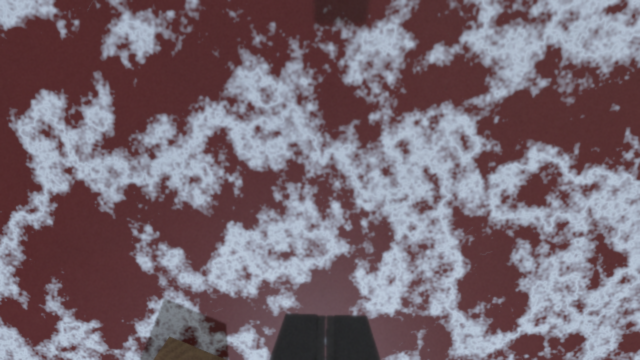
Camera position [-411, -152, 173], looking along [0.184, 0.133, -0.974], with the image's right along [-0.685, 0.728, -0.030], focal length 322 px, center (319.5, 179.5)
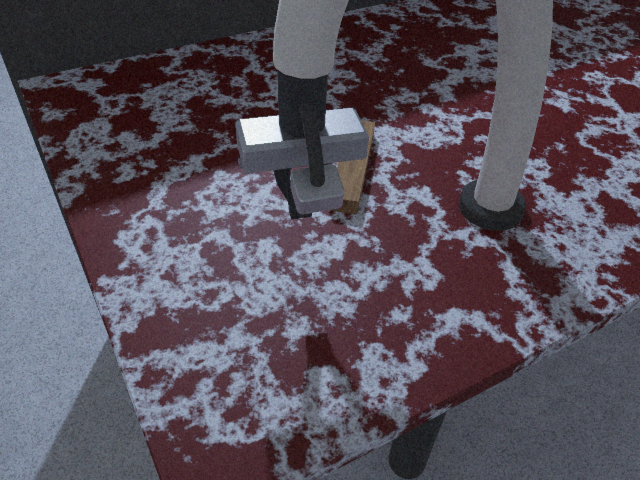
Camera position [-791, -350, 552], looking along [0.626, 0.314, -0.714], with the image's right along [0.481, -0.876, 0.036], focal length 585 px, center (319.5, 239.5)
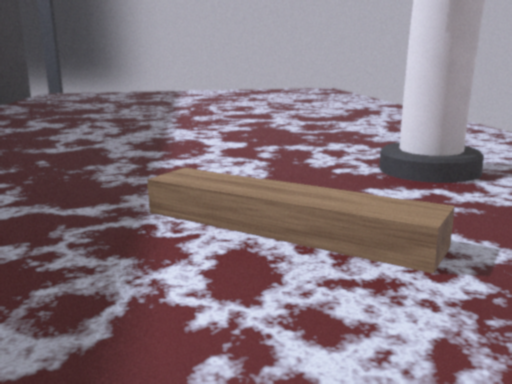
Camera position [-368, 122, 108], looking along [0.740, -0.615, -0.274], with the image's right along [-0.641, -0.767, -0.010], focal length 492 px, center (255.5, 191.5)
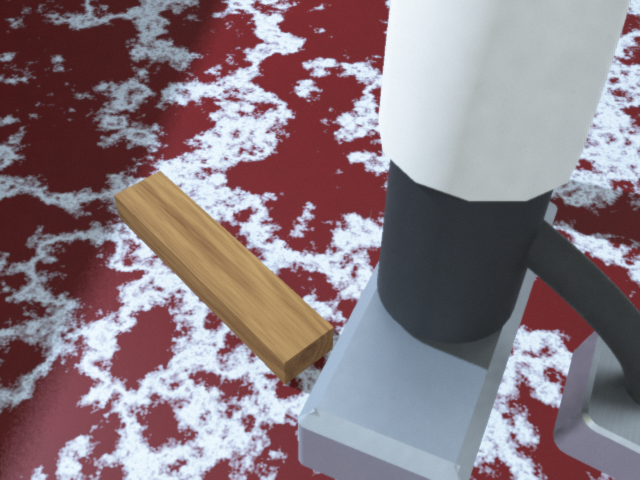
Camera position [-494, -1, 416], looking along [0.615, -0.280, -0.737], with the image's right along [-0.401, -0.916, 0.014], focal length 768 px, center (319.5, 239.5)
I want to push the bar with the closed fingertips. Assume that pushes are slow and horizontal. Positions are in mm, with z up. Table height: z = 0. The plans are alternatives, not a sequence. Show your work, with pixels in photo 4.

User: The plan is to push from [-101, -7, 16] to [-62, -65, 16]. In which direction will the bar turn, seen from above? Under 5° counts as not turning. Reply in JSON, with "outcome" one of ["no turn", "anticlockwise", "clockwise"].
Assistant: Center of mass: [217, 267]
Path: [95, 242] to [161, 184]
Looking along the push, its line passes 83 mm left of the center of mass.
Pushing on the left turns it clockwise.
Answer: {"outcome": "clockwise"}

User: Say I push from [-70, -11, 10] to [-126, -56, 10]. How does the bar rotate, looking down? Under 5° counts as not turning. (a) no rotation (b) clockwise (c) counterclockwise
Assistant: Center of mass: [217, 267]
Path: [93, 217] to [175, 252]
The line of the push goes through the center of mass.
The fingertip meets that side 69° from head-on, so it slides along it, and the force ends up left of the center of mass.
That turns it clockwise.
Answer: b
